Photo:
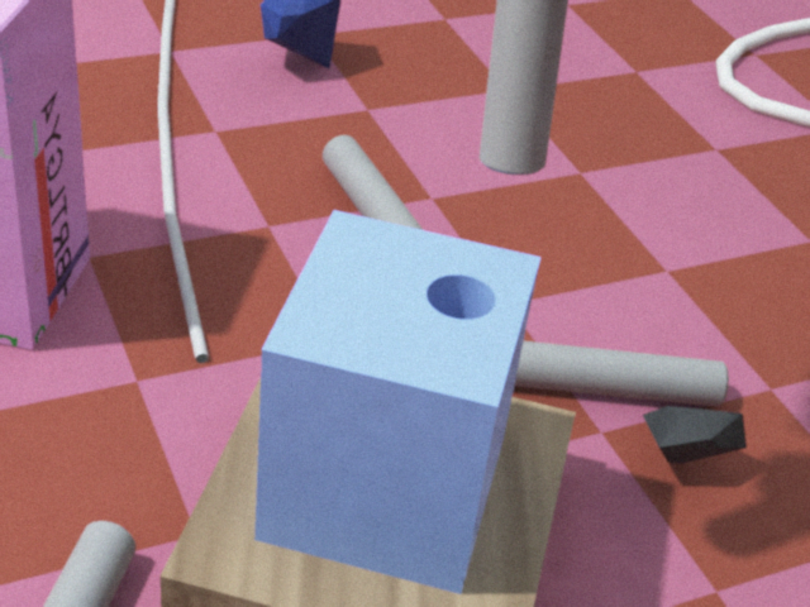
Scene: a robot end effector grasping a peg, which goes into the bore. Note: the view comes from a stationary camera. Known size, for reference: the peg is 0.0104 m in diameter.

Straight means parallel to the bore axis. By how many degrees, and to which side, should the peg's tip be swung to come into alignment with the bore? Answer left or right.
3 degrees, left

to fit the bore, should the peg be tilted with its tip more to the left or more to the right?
left

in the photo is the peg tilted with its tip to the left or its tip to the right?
right

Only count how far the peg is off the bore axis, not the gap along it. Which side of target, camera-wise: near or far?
Near.

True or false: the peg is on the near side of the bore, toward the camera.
True

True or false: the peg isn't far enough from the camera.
True

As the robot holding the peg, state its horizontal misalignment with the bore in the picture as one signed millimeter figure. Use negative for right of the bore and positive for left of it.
-4.6 mm

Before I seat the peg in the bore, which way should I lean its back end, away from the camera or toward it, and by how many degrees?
Toward the camera, by 13 degrees.

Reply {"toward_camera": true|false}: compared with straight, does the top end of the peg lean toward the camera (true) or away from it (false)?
{"toward_camera": false}
